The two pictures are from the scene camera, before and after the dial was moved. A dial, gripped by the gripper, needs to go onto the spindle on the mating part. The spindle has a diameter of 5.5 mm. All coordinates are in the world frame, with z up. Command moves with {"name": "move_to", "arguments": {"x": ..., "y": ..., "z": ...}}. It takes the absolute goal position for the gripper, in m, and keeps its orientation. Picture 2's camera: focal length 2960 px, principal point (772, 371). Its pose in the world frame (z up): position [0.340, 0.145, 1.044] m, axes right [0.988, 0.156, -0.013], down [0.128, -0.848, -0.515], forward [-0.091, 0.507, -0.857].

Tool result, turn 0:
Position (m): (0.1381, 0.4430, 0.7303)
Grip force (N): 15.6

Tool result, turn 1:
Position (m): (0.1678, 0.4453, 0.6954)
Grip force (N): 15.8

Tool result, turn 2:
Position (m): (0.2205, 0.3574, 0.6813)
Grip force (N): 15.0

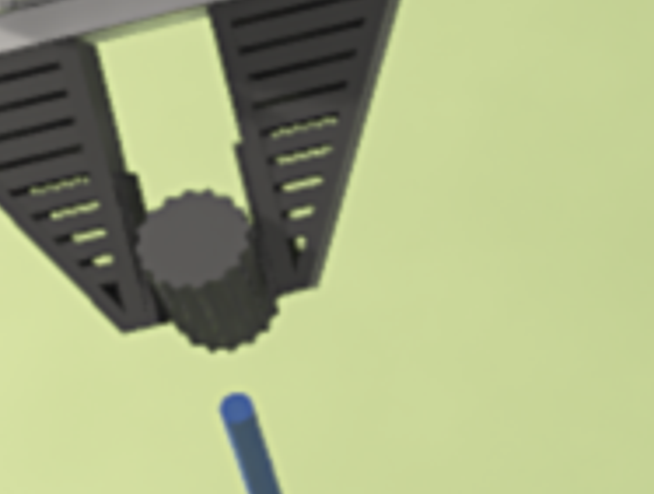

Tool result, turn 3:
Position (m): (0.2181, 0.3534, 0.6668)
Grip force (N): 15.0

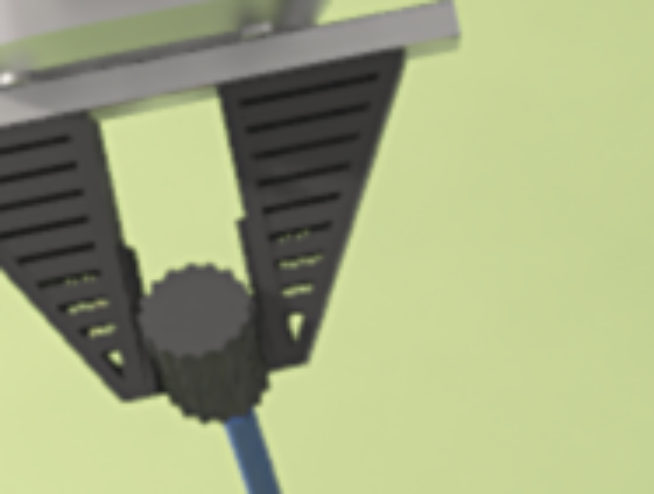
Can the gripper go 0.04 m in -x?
{"name": "move_to", "arguments": {"x": 0.1781, "y": 0.3534, "z": 0.6668}}
